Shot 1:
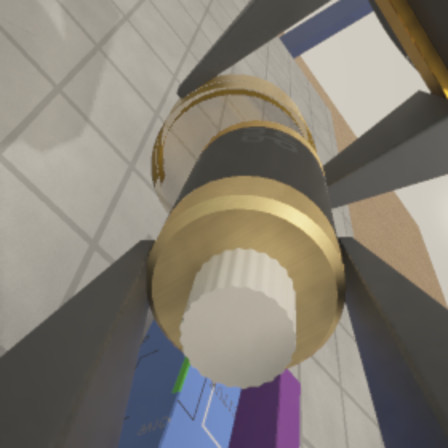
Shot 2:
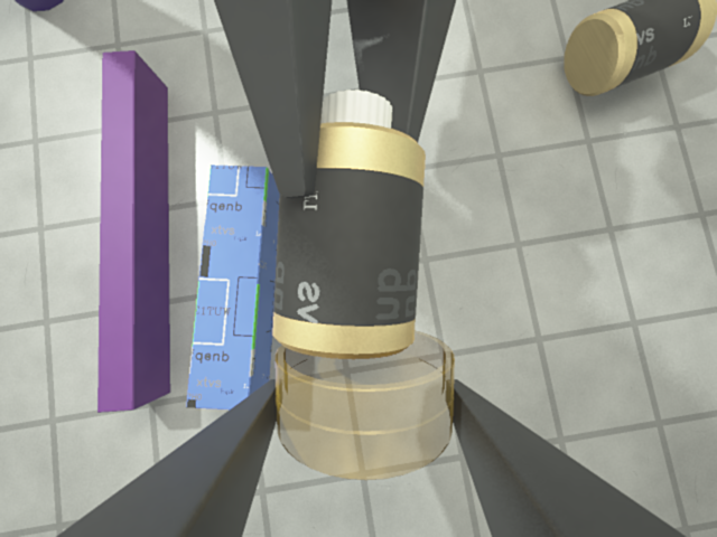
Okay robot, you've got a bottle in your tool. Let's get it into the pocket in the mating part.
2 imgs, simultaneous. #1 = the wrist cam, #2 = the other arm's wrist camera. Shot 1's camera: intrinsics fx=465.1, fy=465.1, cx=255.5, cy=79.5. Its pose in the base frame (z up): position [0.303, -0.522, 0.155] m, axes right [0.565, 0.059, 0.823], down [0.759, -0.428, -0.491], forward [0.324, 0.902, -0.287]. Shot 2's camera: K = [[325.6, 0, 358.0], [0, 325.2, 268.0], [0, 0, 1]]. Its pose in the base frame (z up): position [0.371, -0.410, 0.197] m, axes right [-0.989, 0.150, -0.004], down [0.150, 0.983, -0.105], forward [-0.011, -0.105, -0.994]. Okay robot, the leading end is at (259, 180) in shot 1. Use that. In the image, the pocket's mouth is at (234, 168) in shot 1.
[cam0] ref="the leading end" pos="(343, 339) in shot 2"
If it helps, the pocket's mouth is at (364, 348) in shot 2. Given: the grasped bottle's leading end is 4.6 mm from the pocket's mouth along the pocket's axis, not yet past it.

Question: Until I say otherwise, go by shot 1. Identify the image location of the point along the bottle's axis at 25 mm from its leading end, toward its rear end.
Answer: (254, 217)

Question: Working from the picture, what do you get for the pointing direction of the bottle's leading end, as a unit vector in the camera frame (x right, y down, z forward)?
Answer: [0.06, -0.19, 0.98]

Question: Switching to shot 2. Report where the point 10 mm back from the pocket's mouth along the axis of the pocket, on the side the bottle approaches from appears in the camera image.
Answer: (364, 317)

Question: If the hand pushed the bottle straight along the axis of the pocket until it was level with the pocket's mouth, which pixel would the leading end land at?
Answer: (343, 354)

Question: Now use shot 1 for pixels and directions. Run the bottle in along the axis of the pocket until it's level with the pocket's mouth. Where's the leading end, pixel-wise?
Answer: (258, 175)

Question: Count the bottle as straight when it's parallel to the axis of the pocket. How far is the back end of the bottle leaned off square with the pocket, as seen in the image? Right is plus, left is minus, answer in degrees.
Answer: -6°

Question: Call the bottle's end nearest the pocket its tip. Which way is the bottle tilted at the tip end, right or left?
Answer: Right

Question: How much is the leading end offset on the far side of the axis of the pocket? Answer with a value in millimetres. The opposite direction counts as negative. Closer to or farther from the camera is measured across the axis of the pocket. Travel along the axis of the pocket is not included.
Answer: 2.7

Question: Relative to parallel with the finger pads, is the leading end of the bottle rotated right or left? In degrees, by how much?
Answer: 6° right

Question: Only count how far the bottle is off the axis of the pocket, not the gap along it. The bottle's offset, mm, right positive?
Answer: 7.8 mm

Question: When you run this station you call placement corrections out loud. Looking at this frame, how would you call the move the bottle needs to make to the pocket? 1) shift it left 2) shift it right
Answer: 1
